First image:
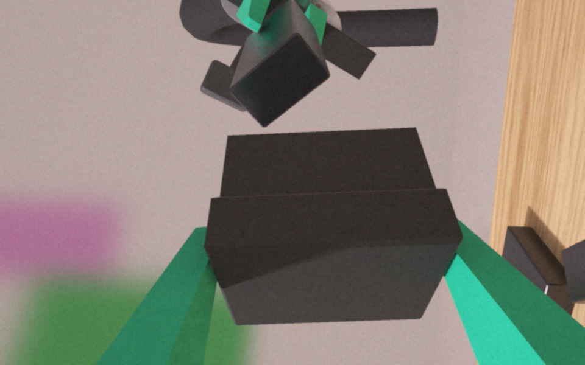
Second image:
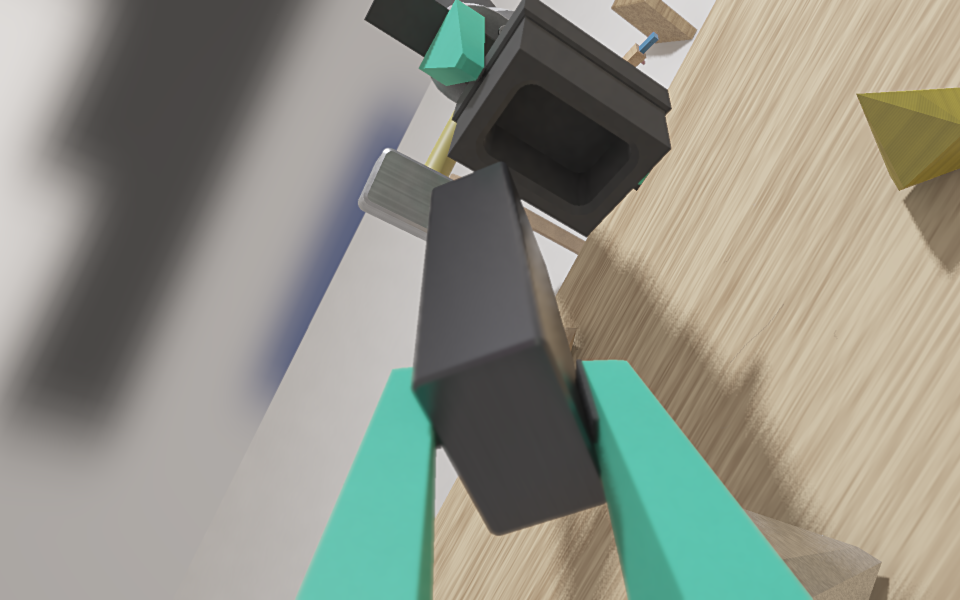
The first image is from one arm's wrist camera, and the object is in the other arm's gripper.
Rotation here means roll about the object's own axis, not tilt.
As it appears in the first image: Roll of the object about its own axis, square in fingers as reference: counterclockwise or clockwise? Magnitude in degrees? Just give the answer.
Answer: clockwise, 20.5°

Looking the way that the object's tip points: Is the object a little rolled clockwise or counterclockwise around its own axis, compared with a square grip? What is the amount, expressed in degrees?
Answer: counterclockwise, 20.5°

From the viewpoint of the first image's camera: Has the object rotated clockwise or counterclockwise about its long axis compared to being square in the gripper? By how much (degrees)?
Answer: clockwise, 20.5°
